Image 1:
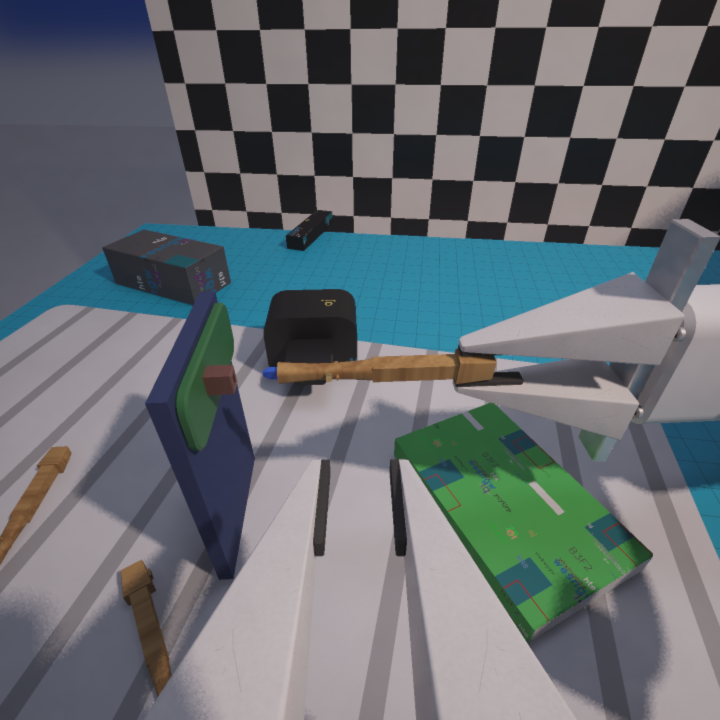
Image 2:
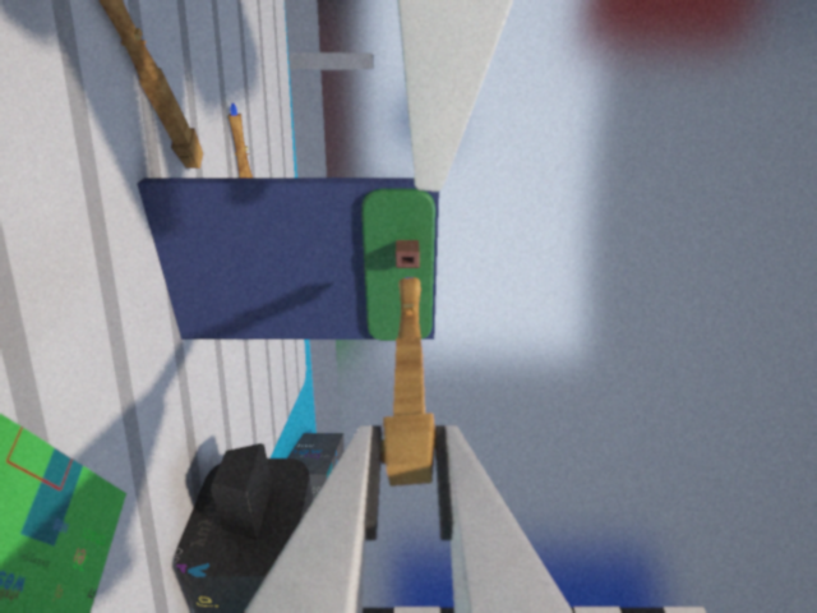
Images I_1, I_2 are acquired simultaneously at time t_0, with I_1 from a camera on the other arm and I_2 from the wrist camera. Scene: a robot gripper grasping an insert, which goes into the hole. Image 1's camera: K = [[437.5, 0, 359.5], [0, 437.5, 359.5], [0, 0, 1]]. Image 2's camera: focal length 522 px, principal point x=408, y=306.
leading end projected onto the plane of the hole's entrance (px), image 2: x=409, y=264
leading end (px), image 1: x=262, y=373
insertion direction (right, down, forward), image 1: [-1.00, 0.04, -0.03]
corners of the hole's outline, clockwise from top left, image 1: x=233, y=372, x=236, y=381, x=234, y=386, x=232, y=377
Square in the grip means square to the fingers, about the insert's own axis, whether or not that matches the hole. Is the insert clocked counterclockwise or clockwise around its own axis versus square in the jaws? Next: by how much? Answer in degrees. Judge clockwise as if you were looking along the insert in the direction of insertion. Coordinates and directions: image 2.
Can't tell exactly from this view: somewhere between 0° and 30° counterclockwise. A closer look or another angle would help.
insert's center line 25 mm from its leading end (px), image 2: x=409, y=321
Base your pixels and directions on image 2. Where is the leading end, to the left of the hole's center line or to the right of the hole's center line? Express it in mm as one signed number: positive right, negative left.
1
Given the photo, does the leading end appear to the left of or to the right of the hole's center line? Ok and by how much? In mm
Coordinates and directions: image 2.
1 mm right
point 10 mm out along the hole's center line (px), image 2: x=407, y=274
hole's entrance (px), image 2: x=407, y=260
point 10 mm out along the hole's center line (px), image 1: x=263, y=378
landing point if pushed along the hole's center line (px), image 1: x=234, y=374
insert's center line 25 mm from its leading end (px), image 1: x=335, y=370
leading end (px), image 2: x=409, y=278
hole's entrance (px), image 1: x=234, y=379
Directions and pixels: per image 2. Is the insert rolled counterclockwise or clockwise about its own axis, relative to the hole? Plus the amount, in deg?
Hard to tell from this view: somewhere between 5° clockwise and 25° counterclockwise. A closer look or another angle would help.
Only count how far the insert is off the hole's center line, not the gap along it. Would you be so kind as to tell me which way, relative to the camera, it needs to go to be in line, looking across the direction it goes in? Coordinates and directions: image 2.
Toward the camera
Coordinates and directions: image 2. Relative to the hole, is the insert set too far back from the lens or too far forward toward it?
Too far back from the lens, 2 mm.
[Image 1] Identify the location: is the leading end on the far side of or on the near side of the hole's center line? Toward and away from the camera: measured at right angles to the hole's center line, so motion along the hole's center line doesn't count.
far side
